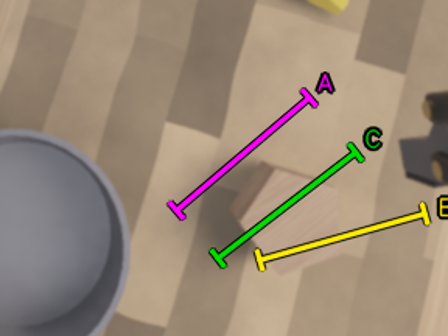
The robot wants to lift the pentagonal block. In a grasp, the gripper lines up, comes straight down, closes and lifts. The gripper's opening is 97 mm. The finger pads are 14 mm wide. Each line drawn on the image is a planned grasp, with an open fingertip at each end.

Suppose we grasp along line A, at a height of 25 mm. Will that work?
No.
